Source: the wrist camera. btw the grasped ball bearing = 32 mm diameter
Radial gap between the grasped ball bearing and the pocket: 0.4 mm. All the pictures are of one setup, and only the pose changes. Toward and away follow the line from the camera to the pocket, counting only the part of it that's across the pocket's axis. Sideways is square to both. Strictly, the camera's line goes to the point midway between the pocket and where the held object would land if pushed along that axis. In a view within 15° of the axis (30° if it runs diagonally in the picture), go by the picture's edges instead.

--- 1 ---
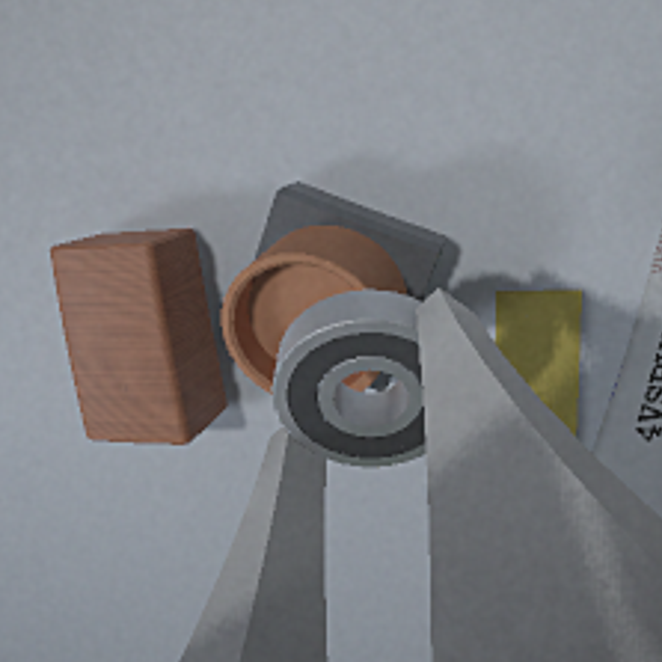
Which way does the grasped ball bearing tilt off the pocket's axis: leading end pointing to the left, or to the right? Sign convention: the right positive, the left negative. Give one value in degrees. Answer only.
-15

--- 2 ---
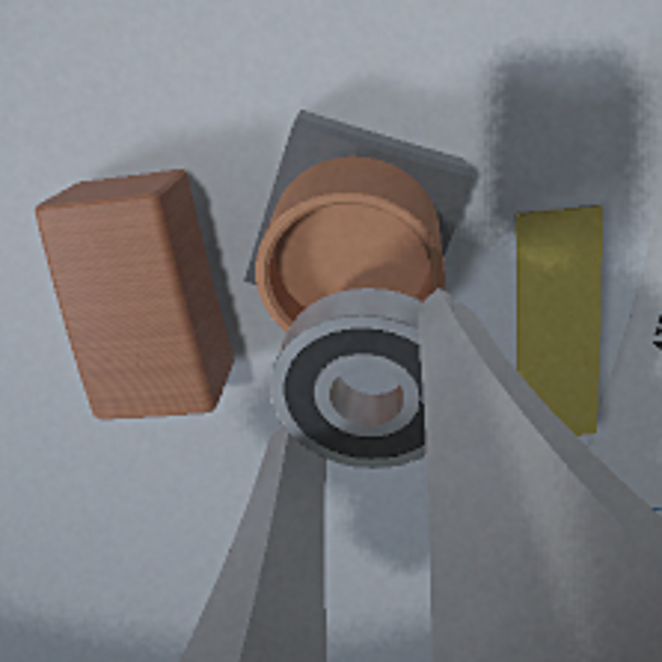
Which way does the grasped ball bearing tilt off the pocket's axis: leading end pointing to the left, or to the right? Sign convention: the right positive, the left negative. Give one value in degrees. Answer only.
+3

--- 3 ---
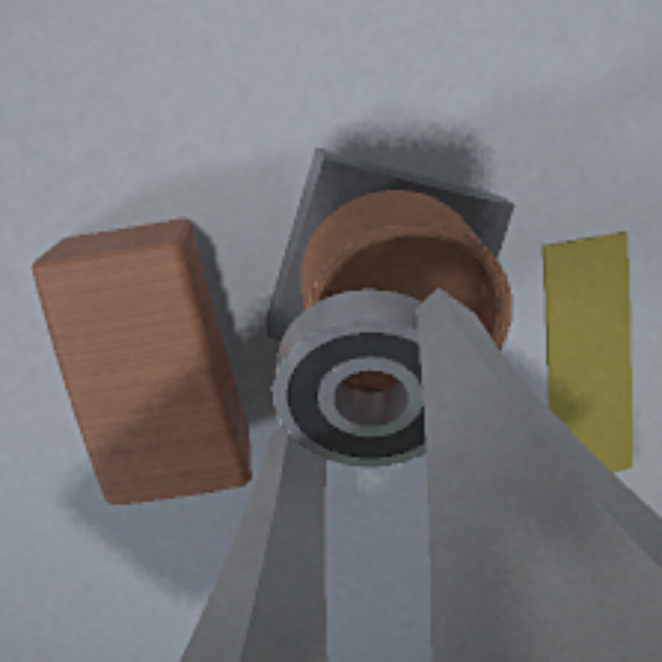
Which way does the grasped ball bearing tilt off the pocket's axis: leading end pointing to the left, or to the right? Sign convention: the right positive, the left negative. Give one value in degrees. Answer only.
+8

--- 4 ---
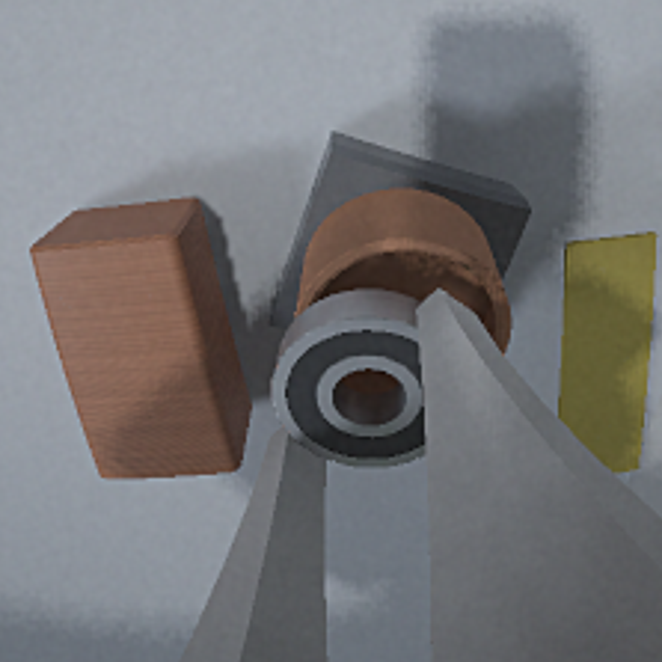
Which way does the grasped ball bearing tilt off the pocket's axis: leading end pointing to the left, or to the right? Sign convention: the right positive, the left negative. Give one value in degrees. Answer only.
+2
